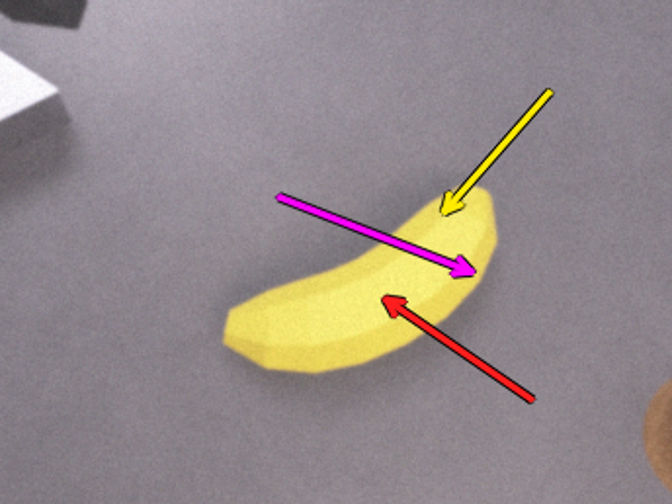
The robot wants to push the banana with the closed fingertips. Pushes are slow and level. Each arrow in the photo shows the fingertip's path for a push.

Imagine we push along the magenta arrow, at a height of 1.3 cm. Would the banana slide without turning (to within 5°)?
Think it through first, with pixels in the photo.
The push goes from (279, 197) to (471, 271).
In the photo, it goes mostly right.
The center of mass is at (376, 291).
The push's line passes above the center of mass.
Pushing right, above the center of mass, turns it clockwise.
Answer: No
